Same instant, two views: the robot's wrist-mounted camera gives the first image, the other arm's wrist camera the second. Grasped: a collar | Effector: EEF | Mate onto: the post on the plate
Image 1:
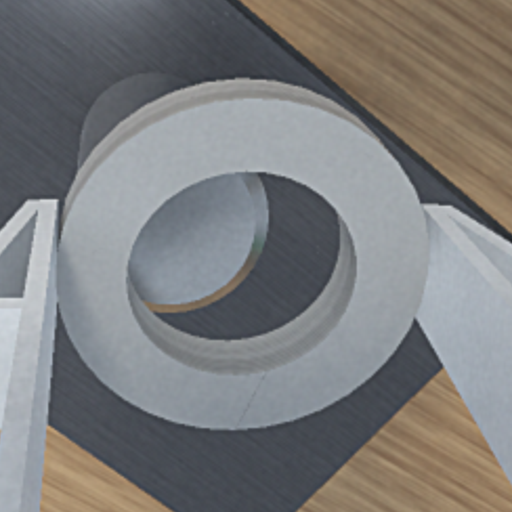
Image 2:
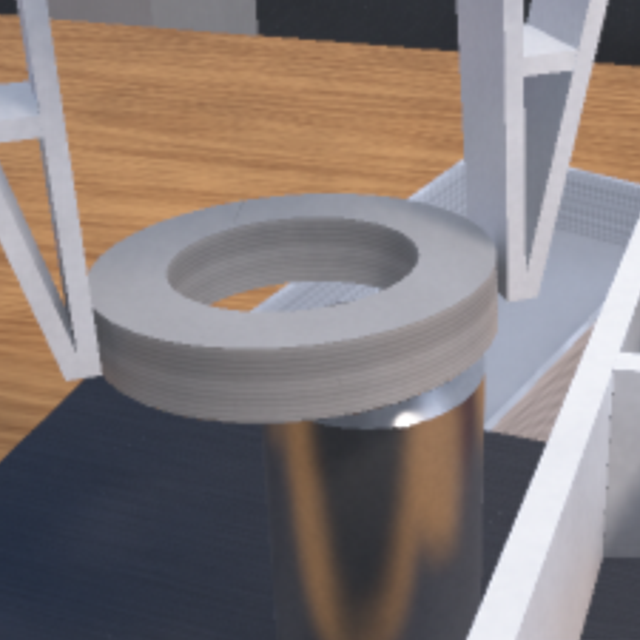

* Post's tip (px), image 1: (171, 226)
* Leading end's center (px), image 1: (232, 248)
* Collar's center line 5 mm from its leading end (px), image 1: (237, 266)
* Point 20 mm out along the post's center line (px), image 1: (183, 282)
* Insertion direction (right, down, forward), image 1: [0.01, -0.33, 0.95]
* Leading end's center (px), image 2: (299, 329)
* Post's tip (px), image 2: (371, 347)
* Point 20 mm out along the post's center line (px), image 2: (367, 186)
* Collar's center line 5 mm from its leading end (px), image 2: (296, 287)
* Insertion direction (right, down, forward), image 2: [-0.02, 0.87, 0.49]
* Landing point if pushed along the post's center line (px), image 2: (300, 350)
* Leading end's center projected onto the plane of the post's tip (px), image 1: (229, 241)

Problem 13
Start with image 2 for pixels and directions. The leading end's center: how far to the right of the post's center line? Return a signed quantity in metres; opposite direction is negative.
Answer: -0.008

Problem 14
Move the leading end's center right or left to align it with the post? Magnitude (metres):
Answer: 0.008 m right

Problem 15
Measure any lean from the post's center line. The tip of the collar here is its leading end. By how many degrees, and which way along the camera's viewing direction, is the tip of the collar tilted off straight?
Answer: 7° toward the camera

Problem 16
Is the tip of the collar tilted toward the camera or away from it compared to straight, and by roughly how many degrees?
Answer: Toward the camera, 7°

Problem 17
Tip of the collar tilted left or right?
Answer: Right
